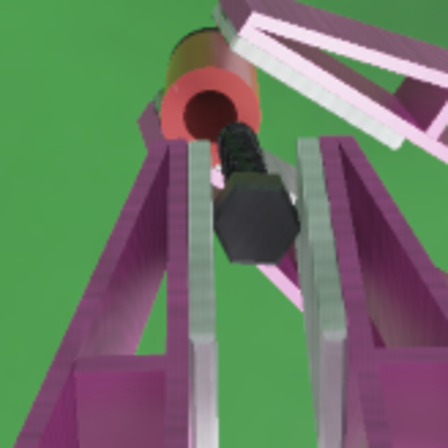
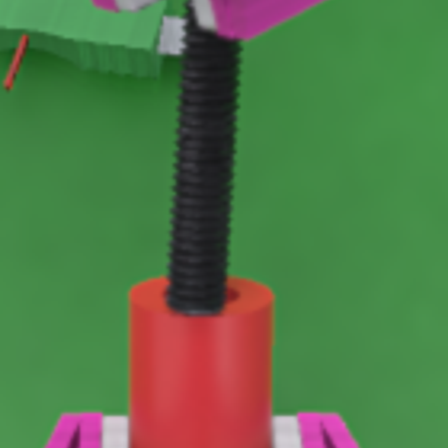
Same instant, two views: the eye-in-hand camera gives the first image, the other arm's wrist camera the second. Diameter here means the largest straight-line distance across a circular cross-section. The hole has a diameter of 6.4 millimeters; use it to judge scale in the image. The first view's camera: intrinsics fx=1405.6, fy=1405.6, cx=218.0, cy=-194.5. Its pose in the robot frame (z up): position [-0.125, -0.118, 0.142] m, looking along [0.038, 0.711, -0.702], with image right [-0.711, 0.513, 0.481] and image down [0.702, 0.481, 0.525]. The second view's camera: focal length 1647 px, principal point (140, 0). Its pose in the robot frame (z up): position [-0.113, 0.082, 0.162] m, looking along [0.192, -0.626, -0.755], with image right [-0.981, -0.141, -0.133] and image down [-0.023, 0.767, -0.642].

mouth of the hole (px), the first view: (210, 116)
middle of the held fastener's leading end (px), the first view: (237, 141)
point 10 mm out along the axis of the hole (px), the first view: (209, 141)
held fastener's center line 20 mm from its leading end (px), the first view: (248, 191)
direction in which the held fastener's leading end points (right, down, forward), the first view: [-0.05, -0.02, 1.00]
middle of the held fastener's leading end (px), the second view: (195, 306)
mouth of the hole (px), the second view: (201, 294)
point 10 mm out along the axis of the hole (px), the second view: (201, 173)
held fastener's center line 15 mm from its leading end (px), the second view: (207, 120)
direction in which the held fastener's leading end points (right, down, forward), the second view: [-0.06, 0.99, 0.14]
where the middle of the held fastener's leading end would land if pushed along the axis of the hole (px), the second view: (195, 310)
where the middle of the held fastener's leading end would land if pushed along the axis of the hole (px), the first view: (237, 141)

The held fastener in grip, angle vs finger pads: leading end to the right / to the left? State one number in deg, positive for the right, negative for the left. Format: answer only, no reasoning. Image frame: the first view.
-1.7

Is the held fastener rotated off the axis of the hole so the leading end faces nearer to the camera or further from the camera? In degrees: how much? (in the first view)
2.0° further

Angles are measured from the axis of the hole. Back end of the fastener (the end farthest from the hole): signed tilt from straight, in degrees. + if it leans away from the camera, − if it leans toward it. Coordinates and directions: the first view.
-2.0°

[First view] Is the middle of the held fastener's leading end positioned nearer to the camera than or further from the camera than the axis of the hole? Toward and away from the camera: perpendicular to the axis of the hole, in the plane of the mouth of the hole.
further

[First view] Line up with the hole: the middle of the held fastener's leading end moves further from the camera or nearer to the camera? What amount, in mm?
2.9 mm nearer

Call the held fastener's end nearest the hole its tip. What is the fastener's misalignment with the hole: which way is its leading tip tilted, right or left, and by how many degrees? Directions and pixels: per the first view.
Left, 2.8 degrees

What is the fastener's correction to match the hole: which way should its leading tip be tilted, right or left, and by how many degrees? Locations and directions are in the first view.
Right, 2.8 degrees

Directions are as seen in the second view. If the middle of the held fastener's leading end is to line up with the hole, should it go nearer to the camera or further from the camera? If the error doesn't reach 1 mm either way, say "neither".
further

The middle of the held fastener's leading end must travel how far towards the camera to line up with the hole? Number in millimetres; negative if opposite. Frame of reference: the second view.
-4.2
